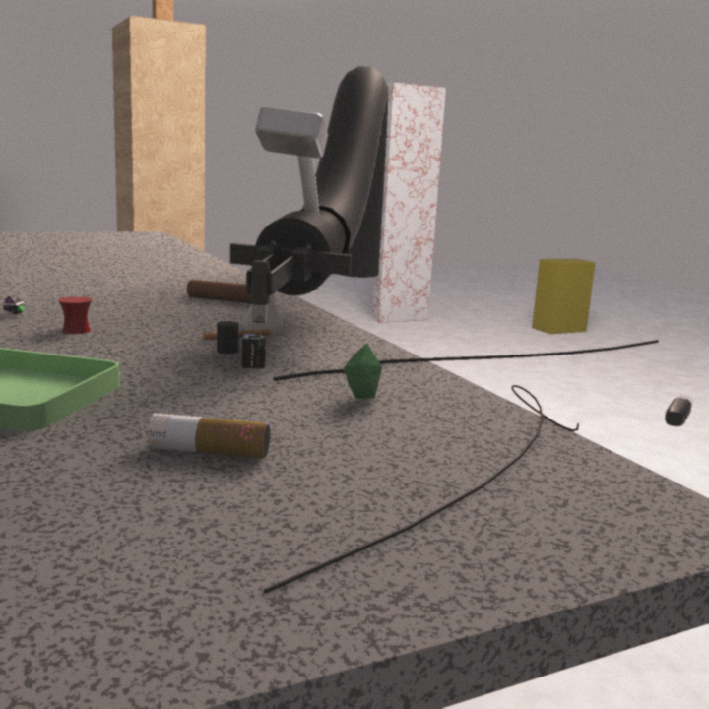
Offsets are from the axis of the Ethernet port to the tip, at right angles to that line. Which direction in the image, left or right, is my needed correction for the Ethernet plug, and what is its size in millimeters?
Left, 3.8 mm
